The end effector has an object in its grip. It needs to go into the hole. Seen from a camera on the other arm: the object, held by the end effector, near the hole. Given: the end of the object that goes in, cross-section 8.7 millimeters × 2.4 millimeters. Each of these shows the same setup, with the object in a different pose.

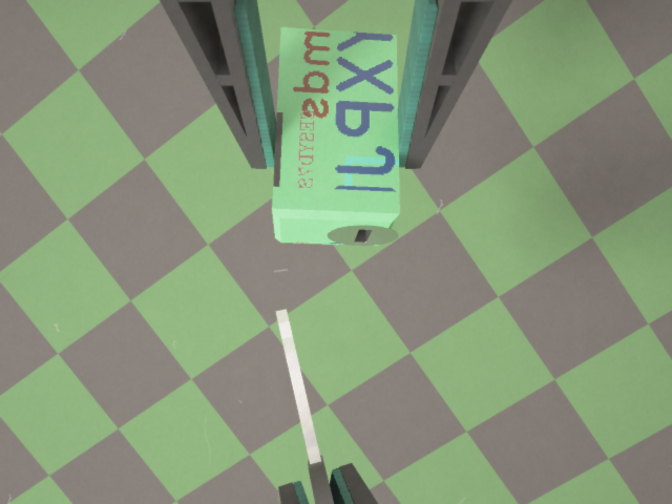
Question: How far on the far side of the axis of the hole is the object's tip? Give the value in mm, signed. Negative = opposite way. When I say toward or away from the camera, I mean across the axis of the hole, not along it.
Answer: 18.5
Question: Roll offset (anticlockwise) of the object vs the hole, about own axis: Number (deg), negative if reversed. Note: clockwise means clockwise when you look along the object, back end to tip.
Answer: 1.3
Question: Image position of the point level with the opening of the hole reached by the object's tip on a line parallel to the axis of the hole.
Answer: (283, 256)

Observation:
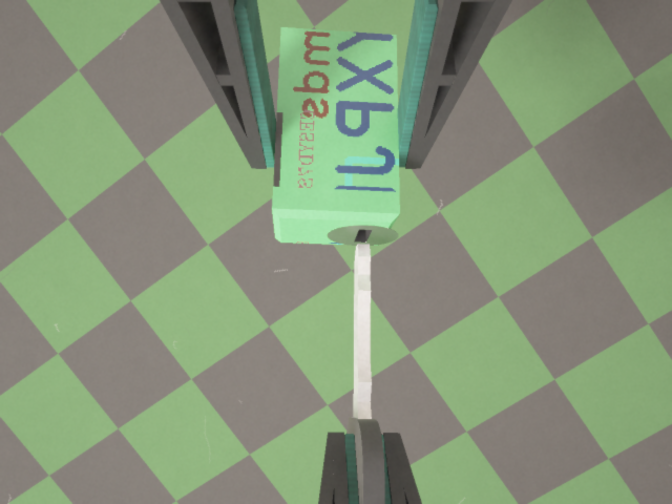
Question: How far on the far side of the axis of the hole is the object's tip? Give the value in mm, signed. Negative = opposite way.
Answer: 0.0
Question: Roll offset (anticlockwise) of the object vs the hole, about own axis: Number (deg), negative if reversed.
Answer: 0.0
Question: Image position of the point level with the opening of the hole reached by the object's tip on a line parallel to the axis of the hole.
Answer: (362, 235)

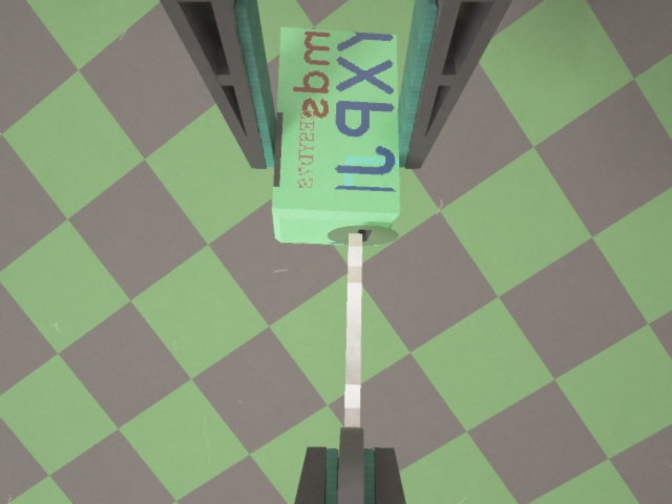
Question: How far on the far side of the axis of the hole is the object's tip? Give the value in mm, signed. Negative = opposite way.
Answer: -10.2
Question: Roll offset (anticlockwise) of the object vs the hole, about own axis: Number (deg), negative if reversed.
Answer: 6.6
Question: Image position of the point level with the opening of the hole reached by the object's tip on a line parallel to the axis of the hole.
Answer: (355, 220)

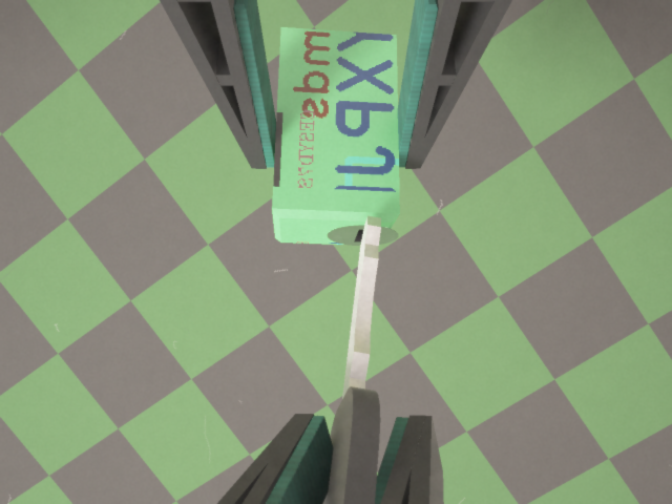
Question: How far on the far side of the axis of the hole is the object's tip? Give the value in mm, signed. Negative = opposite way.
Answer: -11.7
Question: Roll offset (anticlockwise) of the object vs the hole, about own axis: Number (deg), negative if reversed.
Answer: -2.0
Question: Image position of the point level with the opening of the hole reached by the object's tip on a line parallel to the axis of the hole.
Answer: (372, 217)

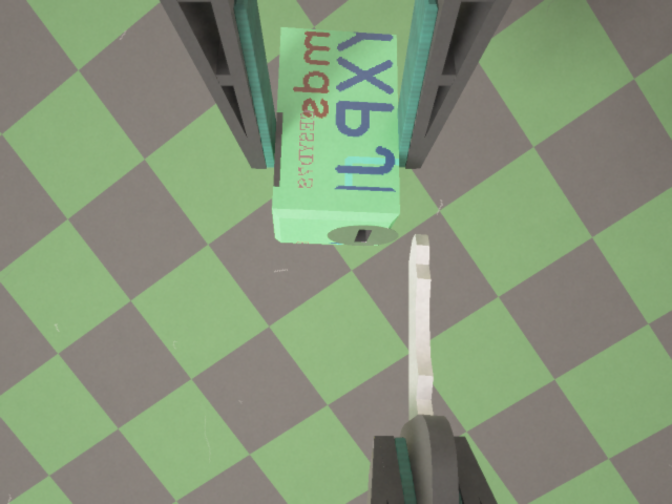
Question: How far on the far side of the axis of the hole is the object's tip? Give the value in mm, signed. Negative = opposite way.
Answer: -6.0
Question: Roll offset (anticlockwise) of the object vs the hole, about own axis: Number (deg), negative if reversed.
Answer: 1.0
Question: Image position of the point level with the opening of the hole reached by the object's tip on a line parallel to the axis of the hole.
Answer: (419, 225)

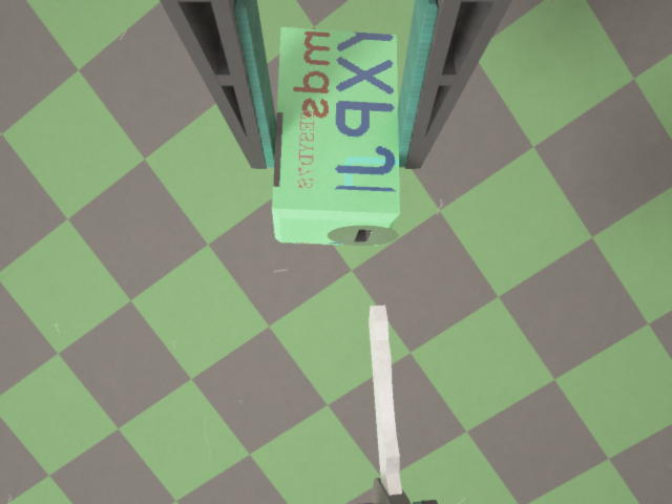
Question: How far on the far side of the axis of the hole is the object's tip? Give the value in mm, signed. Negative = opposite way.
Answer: -3.0
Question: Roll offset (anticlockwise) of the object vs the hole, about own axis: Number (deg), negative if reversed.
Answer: -0.8
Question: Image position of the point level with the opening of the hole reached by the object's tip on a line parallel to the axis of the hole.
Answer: (377, 231)

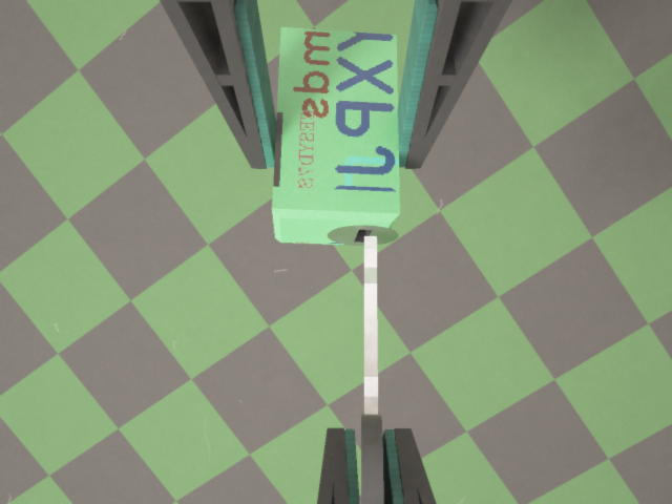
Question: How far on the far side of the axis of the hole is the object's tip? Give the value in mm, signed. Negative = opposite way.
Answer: -2.3
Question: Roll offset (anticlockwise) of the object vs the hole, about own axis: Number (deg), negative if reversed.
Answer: 7.7
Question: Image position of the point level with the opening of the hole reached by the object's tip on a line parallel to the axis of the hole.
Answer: (370, 232)

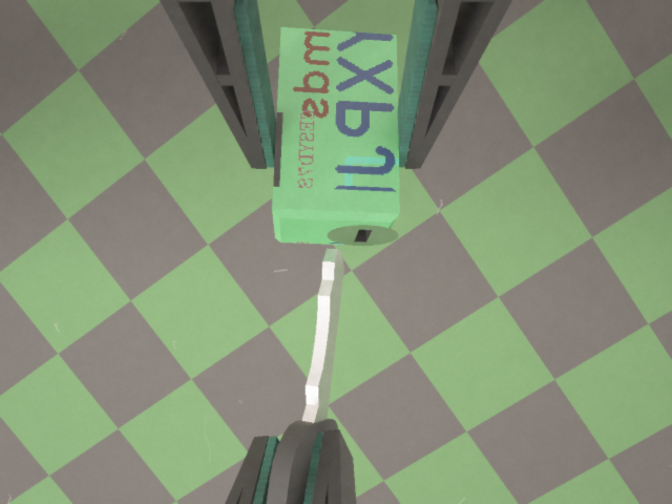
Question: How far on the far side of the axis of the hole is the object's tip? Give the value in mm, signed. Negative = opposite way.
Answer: 0.3
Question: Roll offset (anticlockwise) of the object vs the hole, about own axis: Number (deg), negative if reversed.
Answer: 21.9
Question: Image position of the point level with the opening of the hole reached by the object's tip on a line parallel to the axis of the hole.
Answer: (334, 236)
